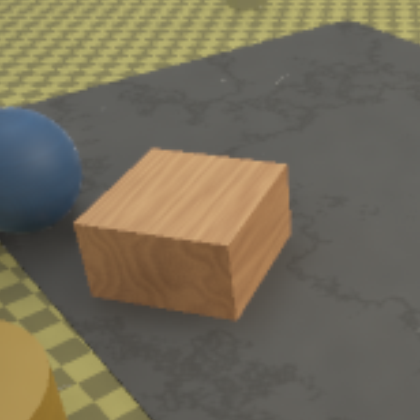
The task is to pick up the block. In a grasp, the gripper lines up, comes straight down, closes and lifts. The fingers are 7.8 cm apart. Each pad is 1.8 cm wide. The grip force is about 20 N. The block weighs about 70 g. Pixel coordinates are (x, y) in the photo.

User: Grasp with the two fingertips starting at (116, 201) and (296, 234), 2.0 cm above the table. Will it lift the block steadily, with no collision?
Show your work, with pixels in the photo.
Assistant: Way in: clear.
The fingers overlap it by 1.2 cm from their tips.
Width at the pads: 5.9 cm
Once gripped, the pads press on it head-on.
Weight: about 70 g
Center of mass: (191, 228), 0.3 cm horizontally from the middle of where it's gripped
The pads can hold that.
Answer: Yes
